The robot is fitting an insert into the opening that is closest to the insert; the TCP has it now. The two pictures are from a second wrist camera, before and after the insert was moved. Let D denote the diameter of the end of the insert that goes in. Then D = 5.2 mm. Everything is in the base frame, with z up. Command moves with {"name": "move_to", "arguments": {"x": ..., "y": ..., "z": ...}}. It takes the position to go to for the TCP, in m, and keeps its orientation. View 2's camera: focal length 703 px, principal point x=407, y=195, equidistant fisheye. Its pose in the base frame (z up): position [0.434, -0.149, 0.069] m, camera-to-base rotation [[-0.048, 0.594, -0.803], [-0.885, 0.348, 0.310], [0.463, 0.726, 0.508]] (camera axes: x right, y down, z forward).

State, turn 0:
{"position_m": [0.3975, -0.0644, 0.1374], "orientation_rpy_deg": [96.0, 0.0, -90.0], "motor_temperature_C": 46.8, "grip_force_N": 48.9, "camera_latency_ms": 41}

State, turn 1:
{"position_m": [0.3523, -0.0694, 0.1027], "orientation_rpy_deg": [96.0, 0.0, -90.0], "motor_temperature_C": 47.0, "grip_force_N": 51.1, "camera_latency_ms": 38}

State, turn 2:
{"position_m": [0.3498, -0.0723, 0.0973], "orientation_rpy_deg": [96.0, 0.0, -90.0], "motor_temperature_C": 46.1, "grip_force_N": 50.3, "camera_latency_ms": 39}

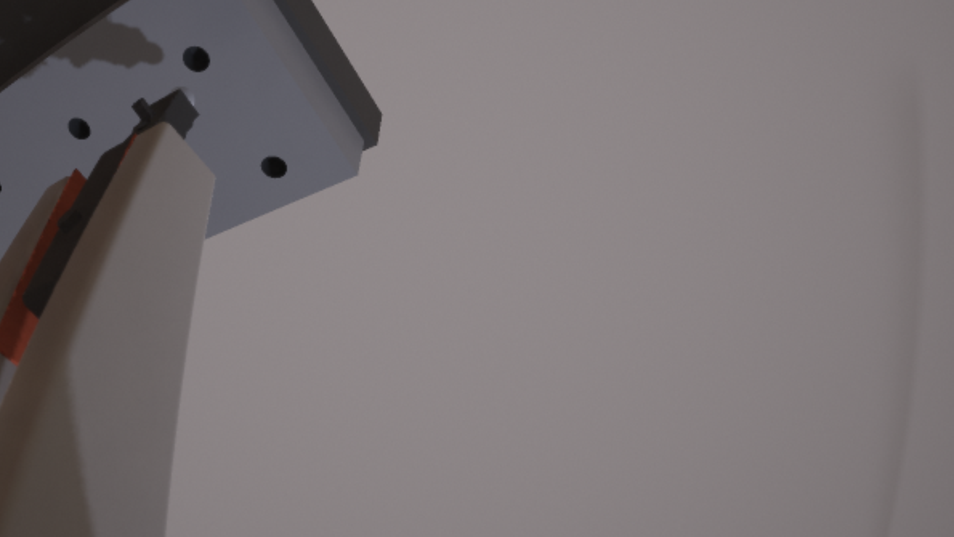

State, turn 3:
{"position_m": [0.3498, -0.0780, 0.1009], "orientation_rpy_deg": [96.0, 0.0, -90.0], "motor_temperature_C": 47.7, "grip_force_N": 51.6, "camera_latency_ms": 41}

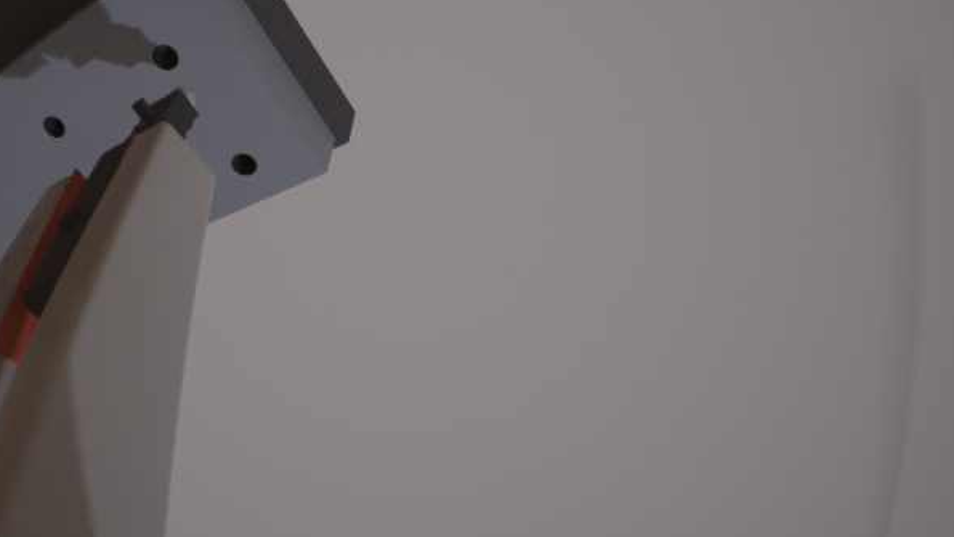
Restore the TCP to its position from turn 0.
{"name": "move_to", "arguments": {"x": 0.3975, "y": -0.0644, "z": 0.1374}}
